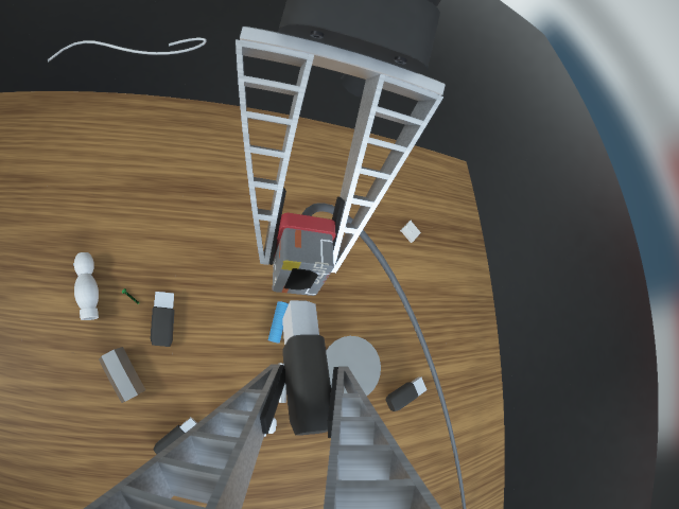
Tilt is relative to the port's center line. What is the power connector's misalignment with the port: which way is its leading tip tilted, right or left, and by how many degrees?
Left, 5 degrees

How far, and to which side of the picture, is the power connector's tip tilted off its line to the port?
5° to the left

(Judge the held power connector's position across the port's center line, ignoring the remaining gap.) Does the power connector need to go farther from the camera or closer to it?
Closer to the camera, by 4.4 mm.

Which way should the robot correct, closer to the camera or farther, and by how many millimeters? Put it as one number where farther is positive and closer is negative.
-4.4 mm

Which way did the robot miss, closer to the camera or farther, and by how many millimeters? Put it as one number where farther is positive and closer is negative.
+4.4 mm

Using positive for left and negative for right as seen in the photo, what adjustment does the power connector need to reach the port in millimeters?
-1.1 mm

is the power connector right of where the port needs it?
no

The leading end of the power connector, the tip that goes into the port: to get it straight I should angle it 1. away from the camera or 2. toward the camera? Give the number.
2

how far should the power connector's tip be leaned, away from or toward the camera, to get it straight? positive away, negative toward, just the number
-2°

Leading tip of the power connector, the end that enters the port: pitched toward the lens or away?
Away
